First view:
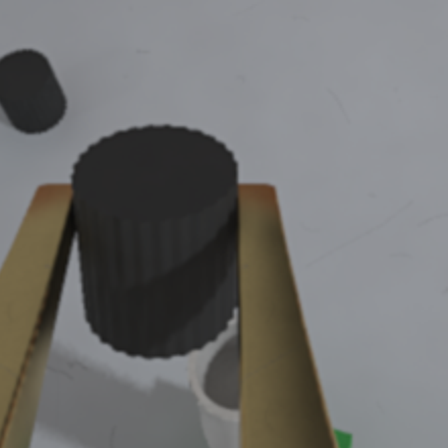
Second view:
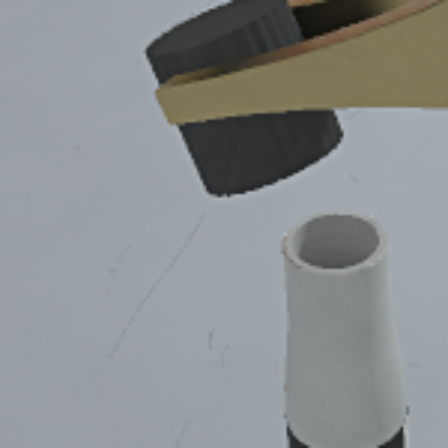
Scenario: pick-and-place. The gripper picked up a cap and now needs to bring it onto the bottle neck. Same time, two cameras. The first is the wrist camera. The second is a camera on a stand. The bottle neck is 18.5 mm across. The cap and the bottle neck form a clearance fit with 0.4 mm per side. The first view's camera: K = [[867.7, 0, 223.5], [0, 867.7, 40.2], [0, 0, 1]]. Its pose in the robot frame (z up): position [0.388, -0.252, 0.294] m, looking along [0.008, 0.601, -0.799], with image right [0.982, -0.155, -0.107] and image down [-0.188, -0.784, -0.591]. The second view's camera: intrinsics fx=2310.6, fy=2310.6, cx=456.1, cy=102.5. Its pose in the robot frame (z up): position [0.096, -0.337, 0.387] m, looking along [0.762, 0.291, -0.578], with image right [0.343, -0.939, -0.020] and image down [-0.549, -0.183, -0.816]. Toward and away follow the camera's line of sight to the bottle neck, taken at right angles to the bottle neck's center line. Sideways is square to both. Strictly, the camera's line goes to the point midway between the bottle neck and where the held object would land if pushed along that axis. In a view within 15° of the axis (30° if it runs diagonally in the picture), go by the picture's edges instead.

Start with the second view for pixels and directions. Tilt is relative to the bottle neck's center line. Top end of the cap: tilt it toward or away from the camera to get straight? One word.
toward
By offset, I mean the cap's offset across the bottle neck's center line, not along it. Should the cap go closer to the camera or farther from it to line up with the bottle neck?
Farther
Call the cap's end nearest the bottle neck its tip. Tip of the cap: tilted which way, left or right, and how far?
18.3° to the right
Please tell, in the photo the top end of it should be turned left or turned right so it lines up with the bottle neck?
right
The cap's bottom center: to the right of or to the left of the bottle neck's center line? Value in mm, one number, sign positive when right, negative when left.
-9
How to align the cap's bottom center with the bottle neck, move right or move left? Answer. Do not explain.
Right
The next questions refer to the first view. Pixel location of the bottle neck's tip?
(238, 365)
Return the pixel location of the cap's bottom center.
(160, 300)
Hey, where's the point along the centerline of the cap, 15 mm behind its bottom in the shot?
(157, 226)
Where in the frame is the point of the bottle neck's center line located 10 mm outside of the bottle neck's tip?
(232, 347)
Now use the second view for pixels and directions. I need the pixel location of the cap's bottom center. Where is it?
(275, 162)
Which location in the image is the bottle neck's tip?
(335, 241)
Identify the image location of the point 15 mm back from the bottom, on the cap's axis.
(239, 80)
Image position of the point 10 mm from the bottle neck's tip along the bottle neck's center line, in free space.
(332, 195)
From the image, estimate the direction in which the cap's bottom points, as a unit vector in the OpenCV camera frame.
[0.36, 0.89, 0.26]
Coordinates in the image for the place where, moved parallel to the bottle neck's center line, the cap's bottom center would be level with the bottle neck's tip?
(283, 267)
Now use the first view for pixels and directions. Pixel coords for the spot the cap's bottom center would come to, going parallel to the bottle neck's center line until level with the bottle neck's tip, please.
(181, 344)
